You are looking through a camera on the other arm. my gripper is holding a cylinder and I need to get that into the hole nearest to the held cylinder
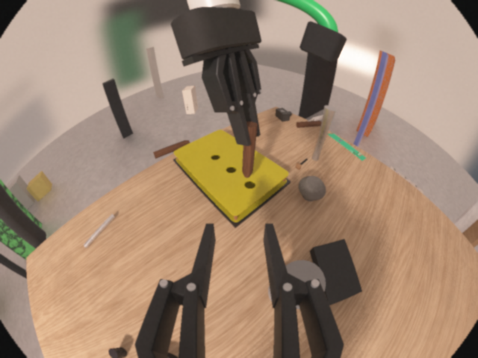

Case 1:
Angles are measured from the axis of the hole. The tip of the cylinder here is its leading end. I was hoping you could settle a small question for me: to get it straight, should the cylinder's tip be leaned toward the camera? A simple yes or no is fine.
No
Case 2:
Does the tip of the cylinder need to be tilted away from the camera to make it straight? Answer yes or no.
yes
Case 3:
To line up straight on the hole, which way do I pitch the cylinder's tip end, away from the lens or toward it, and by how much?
Away from the lens, 3.0°
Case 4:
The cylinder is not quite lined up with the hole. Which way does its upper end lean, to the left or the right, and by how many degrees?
To the right, 2.3°
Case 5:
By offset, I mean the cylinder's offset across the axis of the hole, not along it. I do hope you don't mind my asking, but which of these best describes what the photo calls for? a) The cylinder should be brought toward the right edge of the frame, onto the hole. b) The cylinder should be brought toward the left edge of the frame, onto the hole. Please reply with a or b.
a
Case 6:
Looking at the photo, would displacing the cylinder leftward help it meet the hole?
No
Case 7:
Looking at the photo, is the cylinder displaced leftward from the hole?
Yes
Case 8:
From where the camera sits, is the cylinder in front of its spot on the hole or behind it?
behind
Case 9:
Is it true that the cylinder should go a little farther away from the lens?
No
